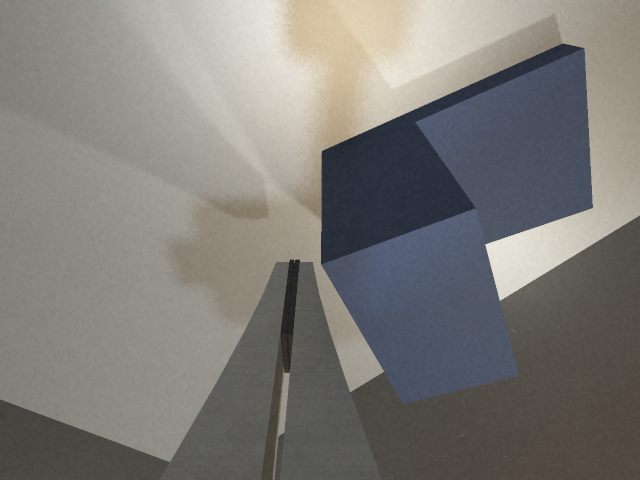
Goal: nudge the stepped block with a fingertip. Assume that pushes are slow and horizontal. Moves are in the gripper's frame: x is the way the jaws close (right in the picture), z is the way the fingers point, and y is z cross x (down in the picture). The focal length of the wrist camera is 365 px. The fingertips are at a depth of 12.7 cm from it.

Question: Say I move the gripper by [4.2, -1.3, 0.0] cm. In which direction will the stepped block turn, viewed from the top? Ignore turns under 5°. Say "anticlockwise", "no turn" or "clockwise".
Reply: anticlockwise
